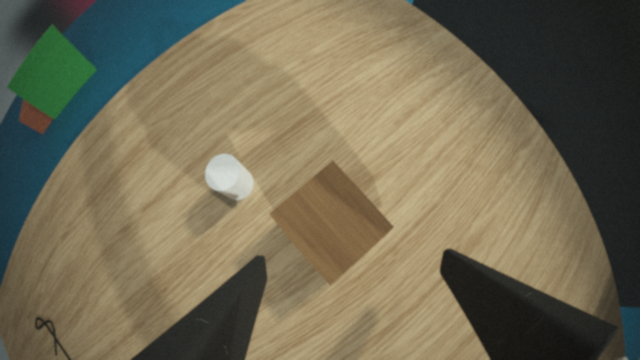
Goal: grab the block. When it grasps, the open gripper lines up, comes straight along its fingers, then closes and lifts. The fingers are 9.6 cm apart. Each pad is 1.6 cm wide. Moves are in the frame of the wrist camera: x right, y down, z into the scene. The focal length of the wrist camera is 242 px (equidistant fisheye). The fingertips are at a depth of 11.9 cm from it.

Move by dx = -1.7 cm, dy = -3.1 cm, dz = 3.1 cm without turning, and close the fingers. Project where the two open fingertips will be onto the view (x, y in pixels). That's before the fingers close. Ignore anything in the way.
[250, 204] and [399, 202]

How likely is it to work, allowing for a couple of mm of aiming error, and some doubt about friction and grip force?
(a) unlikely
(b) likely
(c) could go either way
b

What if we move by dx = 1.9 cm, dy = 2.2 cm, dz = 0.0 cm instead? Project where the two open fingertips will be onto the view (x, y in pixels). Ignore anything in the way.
[303, 305] and [463, 291]

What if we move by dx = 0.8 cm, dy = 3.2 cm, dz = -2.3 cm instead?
[277, 343] and [462, 327]

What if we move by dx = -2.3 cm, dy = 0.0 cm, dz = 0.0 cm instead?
[226, 265] and [404, 264]

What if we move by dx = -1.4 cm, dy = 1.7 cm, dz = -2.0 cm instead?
[232, 311] and [429, 307]

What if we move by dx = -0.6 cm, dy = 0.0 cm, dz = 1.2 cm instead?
[260, 260] and [423, 256]
